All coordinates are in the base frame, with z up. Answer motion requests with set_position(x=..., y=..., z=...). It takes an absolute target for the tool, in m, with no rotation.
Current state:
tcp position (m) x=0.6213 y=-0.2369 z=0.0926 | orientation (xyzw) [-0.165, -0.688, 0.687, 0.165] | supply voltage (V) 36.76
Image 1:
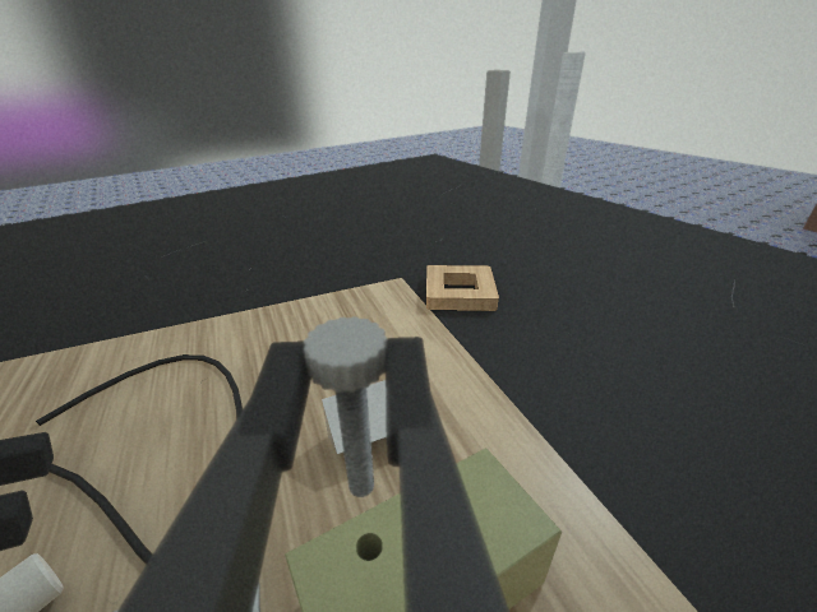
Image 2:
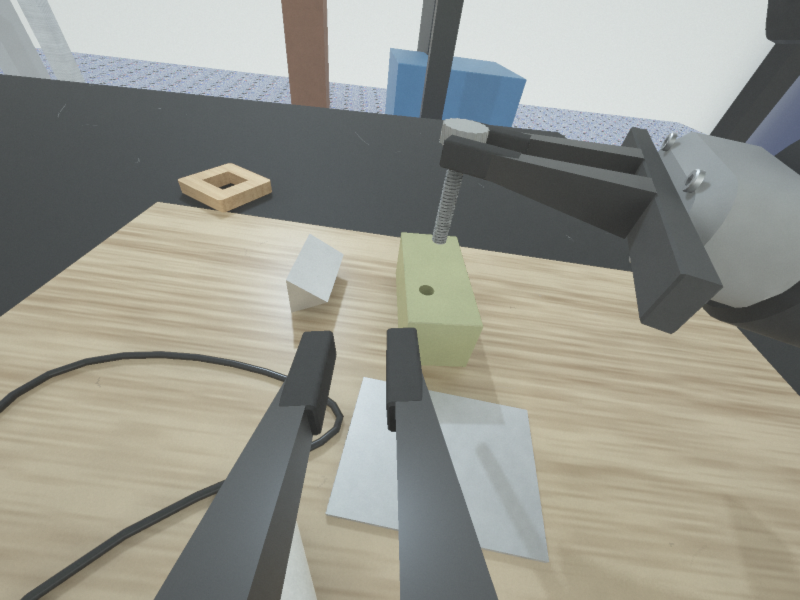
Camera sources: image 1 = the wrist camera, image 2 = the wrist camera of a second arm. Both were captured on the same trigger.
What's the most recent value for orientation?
[-0.165, -0.688, 0.687, 0.165]
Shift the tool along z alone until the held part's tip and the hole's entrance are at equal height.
set_position(x=0.6213, y=-0.2369, z=0.0659)
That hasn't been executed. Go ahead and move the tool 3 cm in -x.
set_position(x=0.5913, y=-0.2369, z=0.0926)
